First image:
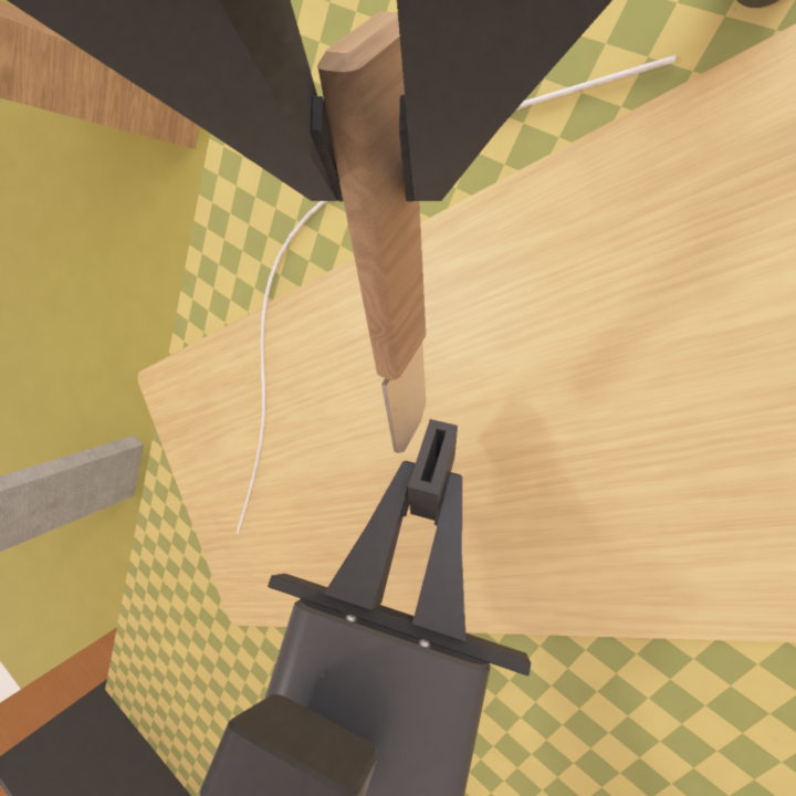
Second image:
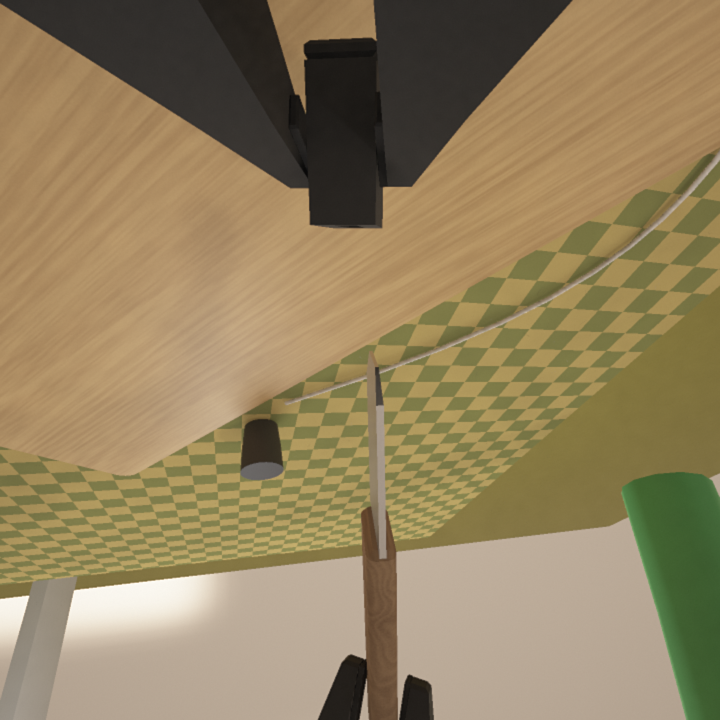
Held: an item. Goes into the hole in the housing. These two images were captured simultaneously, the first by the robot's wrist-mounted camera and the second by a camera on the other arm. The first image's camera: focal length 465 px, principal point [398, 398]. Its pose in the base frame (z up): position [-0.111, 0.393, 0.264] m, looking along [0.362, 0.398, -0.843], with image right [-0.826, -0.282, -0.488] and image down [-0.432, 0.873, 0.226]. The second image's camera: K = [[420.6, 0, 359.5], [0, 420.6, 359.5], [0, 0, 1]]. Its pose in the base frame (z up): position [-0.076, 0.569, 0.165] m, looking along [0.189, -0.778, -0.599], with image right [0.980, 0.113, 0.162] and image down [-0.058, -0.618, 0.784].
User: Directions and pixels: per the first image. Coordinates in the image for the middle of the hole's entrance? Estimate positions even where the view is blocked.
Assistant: [433, 454]
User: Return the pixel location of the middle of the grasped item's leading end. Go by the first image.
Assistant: [411, 436]
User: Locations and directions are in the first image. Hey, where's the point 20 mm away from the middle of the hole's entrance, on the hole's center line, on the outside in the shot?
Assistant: [434, 433]
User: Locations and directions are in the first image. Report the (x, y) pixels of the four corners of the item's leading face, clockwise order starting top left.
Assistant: [418, 422], [420, 422], [404, 451], [402, 451]
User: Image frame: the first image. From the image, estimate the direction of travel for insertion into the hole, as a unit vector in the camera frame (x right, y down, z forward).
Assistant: [0.06, 0.58, 0.82]
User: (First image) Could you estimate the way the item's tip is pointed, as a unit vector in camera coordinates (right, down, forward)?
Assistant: [0.08, 0.58, 0.81]
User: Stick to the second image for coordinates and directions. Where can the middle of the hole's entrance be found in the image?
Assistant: [352, 227]
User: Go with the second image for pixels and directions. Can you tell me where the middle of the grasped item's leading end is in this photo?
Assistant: [373, 358]
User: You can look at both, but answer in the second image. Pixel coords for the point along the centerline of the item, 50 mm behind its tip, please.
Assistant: [377, 520]
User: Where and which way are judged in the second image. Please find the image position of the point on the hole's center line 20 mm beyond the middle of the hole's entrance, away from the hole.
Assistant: [352, 301]
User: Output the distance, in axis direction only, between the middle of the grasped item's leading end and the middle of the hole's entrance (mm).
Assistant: 33.4 mm
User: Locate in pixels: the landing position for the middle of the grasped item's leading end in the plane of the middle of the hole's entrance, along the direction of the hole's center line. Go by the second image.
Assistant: [374, 225]
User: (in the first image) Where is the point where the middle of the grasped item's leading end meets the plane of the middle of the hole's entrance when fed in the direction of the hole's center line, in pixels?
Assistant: [414, 471]
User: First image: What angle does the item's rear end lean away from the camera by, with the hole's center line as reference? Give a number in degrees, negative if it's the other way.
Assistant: 1
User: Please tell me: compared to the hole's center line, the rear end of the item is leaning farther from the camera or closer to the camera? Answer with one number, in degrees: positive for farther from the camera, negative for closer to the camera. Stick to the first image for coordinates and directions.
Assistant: 1
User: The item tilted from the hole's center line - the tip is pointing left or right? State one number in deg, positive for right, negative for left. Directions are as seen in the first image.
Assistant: 2
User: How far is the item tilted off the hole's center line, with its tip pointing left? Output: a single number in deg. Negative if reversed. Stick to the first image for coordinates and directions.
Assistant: -2
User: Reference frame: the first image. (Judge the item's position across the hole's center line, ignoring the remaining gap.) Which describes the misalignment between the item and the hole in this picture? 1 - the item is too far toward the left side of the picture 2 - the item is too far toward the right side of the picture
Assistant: 1
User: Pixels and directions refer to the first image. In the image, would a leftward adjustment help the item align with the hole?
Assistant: No
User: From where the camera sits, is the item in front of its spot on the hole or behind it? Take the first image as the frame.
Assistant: in front
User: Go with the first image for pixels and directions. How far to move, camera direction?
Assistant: 9.1 mm away from the camera.
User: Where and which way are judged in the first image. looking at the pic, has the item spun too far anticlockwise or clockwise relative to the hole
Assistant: clockwise
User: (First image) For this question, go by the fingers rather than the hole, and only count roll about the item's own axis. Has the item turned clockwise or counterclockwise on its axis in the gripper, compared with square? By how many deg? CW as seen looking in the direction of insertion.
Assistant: clockwise, 24°
